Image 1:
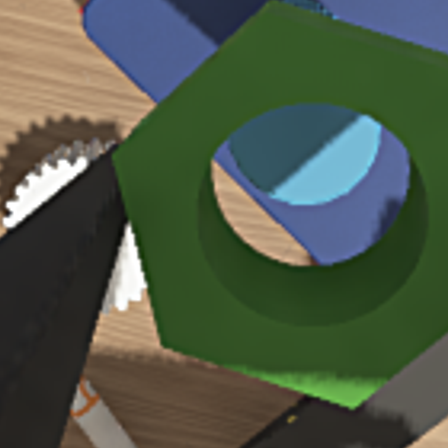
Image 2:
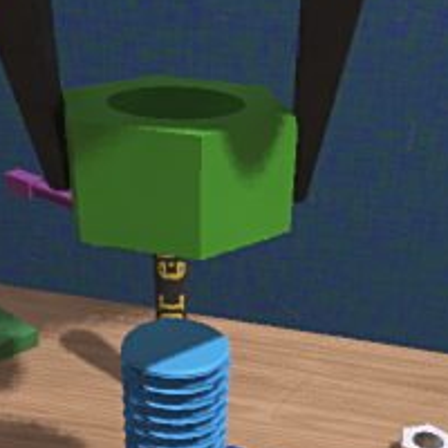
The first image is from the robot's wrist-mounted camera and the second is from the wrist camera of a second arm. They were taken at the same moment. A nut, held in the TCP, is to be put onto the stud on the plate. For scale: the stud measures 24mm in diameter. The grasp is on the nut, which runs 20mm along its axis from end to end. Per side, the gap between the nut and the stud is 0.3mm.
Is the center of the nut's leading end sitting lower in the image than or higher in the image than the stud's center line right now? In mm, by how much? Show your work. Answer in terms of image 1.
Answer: Leading end at (310, 172), stud at (304, 132)
Gap along the axis ≈ 26.7 mm
Pushed straight on, it lands at (304, 123)
Its miss has a component of 9.6 px toward the top of the picture
Scale that way ≈ 6.44 px/mm
Offset = 9.6 / 6.44 = 1.5 mm
Final answer: higher, 1.5 mm
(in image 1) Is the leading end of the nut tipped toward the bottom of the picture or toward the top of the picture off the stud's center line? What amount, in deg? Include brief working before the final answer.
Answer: Leading end at (310, 172)
20 mm back along its center line: (311, 216)
If it were straight, that would be at (315, 224)
The difference has a component of 7.6 px toward the top of the picture
At about 8.95 px/mm, that's 7.6 / 8.95 = 0.8 mm
Its rear end leans asin(0.8 / 20) = 2° that way, so its leading end points toward the bottom of the picture
Final answer: down, 2°
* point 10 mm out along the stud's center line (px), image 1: (305, 149)
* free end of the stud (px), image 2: (176, 343)
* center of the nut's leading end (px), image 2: (177, 217)
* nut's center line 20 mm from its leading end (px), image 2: (176, 104)
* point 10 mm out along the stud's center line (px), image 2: (176, 300)
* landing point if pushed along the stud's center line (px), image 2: (176, 339)
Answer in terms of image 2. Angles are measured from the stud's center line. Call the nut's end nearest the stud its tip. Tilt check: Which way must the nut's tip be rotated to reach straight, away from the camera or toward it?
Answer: The tip must be rotated 2° away from the camera.
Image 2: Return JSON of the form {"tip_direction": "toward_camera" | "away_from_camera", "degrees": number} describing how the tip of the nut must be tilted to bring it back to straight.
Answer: {"tip_direction": "away_from_camera", "degrees": 2}
